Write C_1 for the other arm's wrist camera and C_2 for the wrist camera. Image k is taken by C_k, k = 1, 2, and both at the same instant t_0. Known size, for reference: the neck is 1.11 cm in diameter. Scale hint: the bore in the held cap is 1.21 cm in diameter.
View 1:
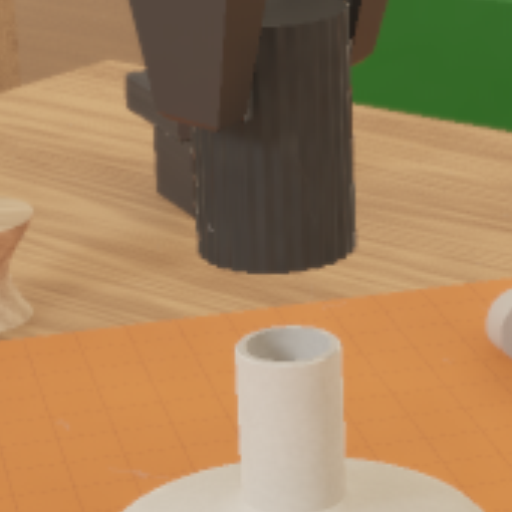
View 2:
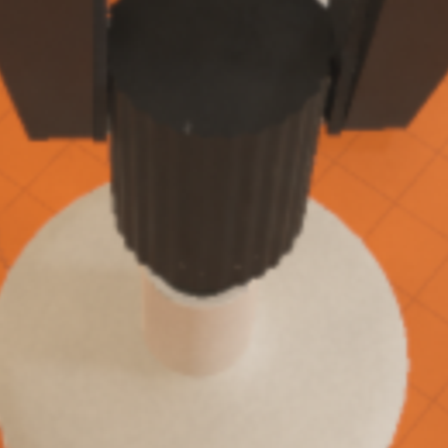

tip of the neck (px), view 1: (288,344)
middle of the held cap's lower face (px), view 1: (277,247)
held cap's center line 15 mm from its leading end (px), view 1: (271,106)
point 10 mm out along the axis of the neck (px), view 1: (284,254)
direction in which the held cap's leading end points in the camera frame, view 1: [0.04, 0.95, 0.30]
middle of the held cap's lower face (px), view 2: (208,202)
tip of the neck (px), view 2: (201,251)
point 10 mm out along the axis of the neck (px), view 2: (203,200)
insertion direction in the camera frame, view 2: [0.05, 0.46, 0.89]
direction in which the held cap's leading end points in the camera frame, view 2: [0.05, 0.46, 0.89]
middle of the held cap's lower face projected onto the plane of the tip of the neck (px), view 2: (205,257)
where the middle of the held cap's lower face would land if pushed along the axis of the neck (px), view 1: (281,344)
